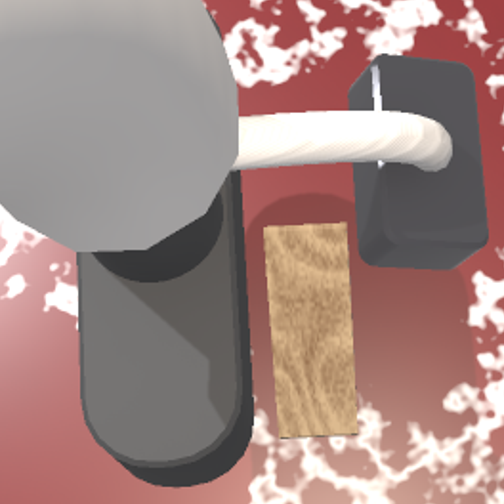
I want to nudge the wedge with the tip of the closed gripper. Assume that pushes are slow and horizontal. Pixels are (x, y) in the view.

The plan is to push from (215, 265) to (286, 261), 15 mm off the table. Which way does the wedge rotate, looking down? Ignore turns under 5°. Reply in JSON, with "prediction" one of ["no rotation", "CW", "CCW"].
{"prediction": "CW"}

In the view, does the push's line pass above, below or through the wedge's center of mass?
Above it
